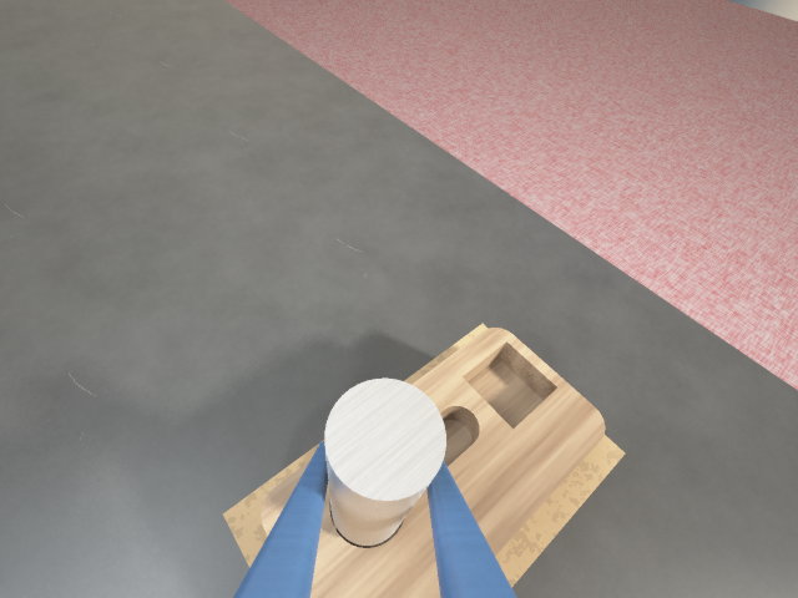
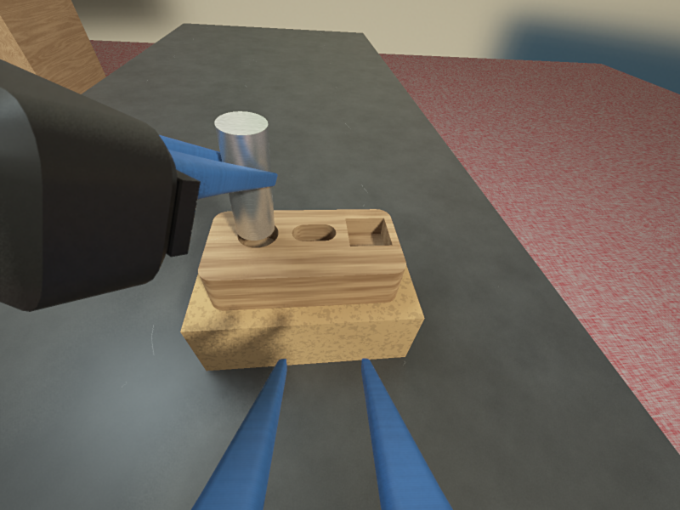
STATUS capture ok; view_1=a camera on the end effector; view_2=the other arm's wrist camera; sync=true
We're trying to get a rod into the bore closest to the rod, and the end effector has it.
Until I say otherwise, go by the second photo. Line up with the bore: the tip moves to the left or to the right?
right
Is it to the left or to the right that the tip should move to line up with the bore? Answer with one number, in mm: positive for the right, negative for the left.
1.0
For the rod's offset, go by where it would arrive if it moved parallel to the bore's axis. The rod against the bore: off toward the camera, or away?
toward the camera
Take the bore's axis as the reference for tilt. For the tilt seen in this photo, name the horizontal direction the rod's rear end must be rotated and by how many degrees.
Left, 2.6°
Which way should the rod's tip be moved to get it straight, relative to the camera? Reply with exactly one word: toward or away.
toward
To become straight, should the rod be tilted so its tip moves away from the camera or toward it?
It should be tilted so its tip moves toward the camera.
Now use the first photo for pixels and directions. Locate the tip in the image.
[368, 503]
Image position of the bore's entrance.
[368, 503]
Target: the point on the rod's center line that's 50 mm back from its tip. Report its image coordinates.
[377, 467]
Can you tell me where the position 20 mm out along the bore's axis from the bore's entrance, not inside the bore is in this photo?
[367, 492]
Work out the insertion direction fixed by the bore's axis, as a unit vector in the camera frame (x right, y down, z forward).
[-0.05, 0.61, 0.79]
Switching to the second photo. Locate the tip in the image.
[255, 227]
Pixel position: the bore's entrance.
[258, 233]
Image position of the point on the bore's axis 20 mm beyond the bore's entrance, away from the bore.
[254, 213]
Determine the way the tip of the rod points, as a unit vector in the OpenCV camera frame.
[-0.12, 0.66, 0.74]
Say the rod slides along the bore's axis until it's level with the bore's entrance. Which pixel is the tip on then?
[256, 234]
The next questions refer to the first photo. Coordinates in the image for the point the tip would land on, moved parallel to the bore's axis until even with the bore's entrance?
[368, 507]
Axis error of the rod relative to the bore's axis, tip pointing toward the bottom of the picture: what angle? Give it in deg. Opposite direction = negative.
0.1
